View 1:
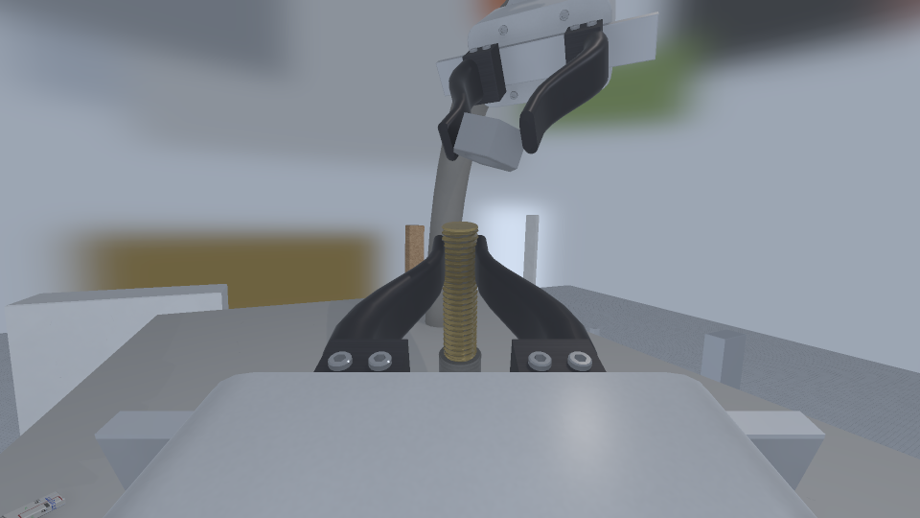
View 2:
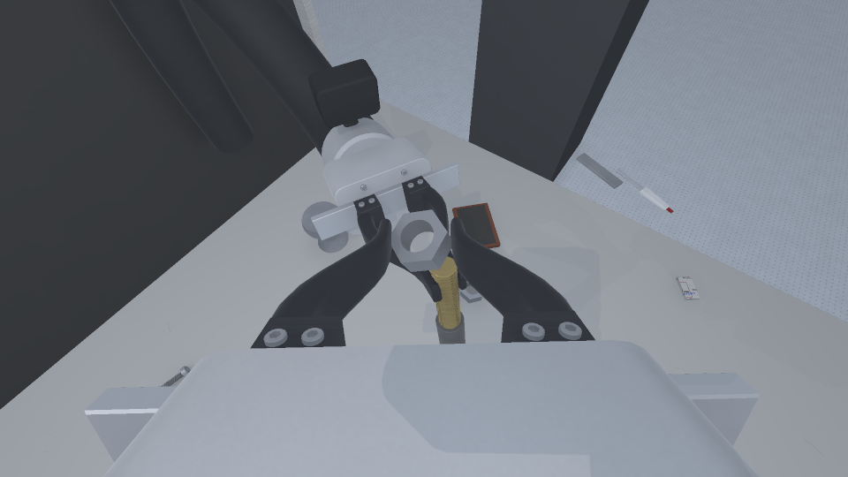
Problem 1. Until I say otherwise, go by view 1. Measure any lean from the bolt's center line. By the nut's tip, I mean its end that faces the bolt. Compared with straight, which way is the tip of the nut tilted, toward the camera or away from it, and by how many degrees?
Toward the camera, 11°

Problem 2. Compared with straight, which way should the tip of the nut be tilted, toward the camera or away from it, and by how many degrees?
Away from the camera, 11°

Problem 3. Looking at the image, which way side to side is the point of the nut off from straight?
Left

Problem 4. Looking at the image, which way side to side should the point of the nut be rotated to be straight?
Right

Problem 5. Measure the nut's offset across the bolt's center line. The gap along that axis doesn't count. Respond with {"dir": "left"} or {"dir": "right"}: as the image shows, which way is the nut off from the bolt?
{"dir": "right"}

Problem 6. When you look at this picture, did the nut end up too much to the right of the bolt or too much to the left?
right

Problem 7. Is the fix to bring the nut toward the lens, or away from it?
Toward the lens, 3 mm.

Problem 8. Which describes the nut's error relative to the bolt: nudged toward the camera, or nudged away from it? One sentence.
It's nudged away from the camera.
